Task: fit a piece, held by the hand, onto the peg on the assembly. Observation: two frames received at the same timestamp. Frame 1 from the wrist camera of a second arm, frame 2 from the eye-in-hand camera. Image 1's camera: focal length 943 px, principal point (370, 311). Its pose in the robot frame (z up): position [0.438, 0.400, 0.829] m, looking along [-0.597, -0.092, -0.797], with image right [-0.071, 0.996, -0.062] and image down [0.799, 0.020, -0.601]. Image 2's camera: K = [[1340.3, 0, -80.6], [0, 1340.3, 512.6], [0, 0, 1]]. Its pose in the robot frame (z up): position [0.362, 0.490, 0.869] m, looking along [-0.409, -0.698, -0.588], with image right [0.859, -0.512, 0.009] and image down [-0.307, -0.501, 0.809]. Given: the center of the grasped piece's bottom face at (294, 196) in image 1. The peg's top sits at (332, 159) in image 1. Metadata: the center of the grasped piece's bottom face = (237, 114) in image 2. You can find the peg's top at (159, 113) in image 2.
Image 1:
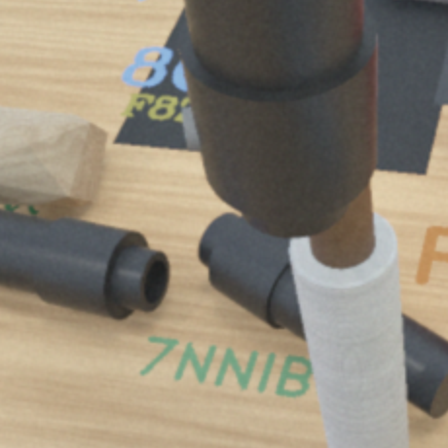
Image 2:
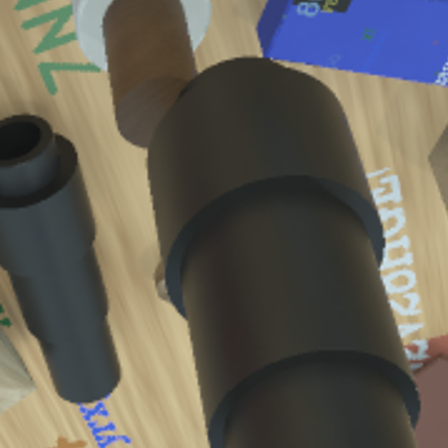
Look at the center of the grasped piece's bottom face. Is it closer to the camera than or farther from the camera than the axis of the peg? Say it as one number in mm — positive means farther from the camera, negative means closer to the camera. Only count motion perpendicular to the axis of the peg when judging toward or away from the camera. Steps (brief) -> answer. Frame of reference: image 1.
Image 1: leading end at (294, 196), peg at (332, 159)
Image 2: leading end at (237, 114), peg at (159, 113)
Let g be the gap along the axis, d the offset away from image 1's camera, and s the offset to the right in image 1
s ≈ -6.4 mm
In image 1 it looks -4.7 mm out along the axis: 0.73 g + 0.69 d + 0.02 s = -4.7
In image 2 it looks 9.4 mm across the axis (right is positive): -0.89 d - 0.45 s = 9.4
Solving: g = 0.7 mm, d = -7.3 mm
Final answer: -7.3
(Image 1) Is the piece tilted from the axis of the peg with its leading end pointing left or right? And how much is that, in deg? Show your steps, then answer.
Leading end at (294, 196)
30 mm back along its center line: (277, 27)
If it were straight, that would be at (263, 24)
The difference has a component of 13.1 px right
At about 8.21 px/mm, that's 13.1 / 8.21 = 1.6 mm
Its back end leans asin(1.6 / 30) = 3° that way, so its leading end points left
Final answer: Left, 3°
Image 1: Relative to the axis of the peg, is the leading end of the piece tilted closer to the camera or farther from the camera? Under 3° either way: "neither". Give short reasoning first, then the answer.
If it were straight, the piece would be seen about 45° from end-on
It's seen about 43° from end-on
Its back end leans 45 - 43 = 2° closer to the camera, so its leading end points farther from the camera
Final answer: neither
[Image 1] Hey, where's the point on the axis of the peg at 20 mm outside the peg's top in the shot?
(318, 52)
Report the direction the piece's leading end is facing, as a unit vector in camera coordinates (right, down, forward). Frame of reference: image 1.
[0.01, 0.59, 0.81]
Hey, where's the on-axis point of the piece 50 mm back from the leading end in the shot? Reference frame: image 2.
(306, 398)
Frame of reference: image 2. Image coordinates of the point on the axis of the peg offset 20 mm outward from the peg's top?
(179, 220)
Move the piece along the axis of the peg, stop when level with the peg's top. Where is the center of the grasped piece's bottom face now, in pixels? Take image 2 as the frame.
(236, 111)
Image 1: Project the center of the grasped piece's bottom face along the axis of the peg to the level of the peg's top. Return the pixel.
(295, 199)
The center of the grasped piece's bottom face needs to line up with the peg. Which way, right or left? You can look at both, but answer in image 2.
Left
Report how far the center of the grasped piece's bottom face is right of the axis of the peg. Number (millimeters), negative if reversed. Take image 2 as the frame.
9.3
